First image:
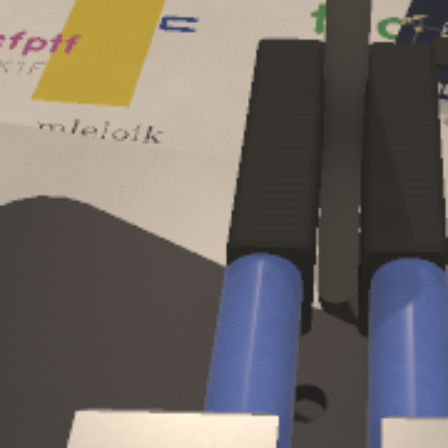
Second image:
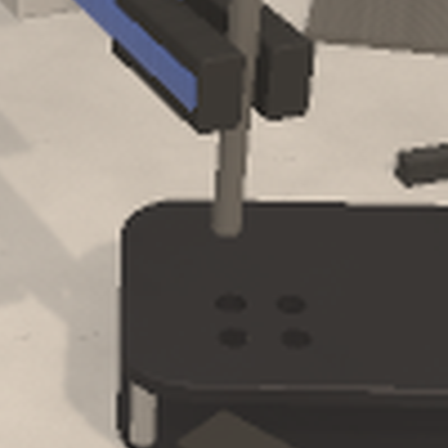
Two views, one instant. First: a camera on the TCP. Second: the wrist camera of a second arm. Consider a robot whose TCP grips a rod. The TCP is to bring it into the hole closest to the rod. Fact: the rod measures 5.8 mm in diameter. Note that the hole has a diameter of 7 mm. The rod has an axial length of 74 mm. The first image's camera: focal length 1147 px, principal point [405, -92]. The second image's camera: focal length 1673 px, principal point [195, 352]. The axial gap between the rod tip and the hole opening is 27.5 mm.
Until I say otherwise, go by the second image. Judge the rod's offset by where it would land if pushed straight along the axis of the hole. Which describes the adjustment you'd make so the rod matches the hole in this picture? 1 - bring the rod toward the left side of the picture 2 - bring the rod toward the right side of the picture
2
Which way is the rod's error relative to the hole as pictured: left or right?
Left
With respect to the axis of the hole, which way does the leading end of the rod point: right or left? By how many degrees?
left, 1°
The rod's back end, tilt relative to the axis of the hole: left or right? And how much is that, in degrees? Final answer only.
right, 1°
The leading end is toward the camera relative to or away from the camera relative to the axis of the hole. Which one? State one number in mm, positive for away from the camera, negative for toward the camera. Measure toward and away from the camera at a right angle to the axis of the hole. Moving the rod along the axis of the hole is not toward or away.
-2
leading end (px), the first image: [336, 287]
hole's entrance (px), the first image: [306, 403]
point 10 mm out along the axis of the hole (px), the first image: [308, 363]
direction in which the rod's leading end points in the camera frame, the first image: [-0.06, 0.86, 0.51]
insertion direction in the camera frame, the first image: [-0.08, 0.85, 0.52]
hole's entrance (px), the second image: [233, 337]
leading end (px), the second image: [226, 228]
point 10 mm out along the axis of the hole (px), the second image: [235, 297]
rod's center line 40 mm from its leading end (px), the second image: [242, 42]
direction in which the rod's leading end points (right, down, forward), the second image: [-0.06, 0.81, 0.58]
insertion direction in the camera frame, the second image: [-0.04, 0.82, 0.57]
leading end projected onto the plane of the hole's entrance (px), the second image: [219, 342]
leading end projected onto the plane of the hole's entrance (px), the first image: [328, 401]
